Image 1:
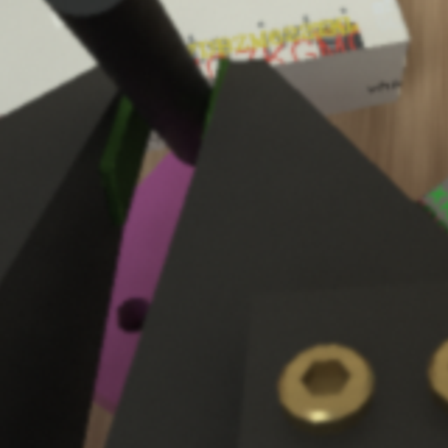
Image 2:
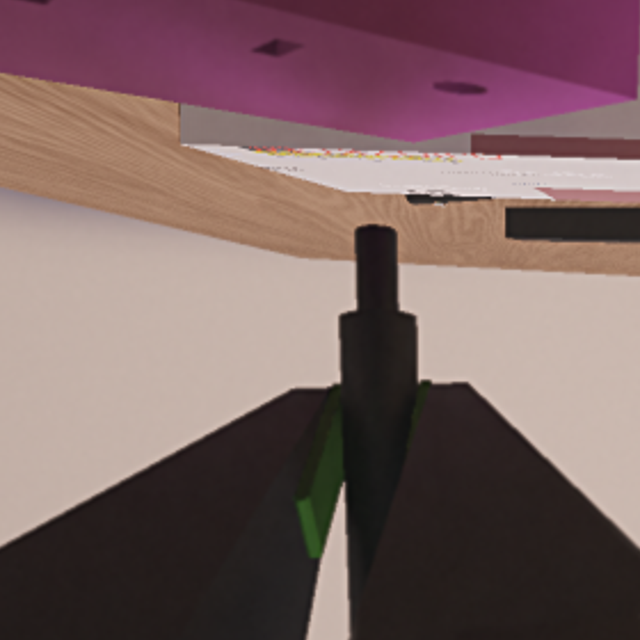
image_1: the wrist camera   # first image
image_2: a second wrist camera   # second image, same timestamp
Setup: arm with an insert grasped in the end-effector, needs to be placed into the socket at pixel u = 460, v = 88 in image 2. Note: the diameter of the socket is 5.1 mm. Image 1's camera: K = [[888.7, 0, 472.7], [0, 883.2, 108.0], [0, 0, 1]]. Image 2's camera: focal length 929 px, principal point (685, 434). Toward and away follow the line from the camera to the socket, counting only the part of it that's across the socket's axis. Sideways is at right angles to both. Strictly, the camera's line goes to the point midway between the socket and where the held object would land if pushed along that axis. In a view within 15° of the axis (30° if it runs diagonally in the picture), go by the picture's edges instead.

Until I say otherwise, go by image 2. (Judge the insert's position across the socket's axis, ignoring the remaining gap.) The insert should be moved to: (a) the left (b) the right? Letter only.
b
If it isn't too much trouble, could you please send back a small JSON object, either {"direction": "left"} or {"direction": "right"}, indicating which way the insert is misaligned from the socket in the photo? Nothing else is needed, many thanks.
{"direction": "left"}
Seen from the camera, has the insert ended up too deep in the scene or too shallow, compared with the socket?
Too deep
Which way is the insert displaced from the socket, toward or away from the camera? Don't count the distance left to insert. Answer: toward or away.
away
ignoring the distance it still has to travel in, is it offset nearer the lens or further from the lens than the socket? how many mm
further from the lens, 20.0 mm
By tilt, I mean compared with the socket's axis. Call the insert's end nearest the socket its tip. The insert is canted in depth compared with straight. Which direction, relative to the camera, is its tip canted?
Away from the camera
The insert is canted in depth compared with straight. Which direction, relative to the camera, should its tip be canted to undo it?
Toward the camera
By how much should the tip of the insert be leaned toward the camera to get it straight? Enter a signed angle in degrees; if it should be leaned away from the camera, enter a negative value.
14°
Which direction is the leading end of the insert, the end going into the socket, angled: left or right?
left
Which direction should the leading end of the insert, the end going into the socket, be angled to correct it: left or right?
right
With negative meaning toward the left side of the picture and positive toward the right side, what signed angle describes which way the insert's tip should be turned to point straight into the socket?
+2°
